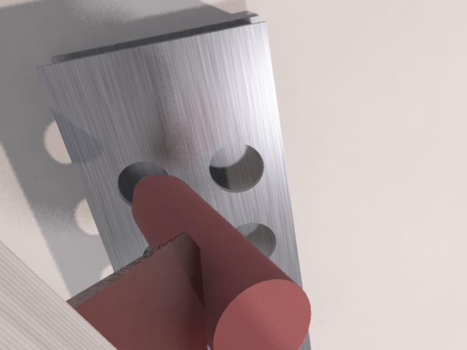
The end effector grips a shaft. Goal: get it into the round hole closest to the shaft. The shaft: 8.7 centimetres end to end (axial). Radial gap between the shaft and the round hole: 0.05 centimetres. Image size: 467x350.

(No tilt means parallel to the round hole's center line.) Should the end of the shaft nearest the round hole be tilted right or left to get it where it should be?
right
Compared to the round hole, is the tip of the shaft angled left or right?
Left.
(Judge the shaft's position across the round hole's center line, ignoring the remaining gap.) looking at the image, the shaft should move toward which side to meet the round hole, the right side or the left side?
the left side
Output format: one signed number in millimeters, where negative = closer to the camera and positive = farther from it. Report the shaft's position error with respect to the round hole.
-7.6
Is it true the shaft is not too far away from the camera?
Yes
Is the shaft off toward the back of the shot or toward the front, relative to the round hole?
Toward the front
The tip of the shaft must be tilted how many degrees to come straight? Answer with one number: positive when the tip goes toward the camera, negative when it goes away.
+14.0°
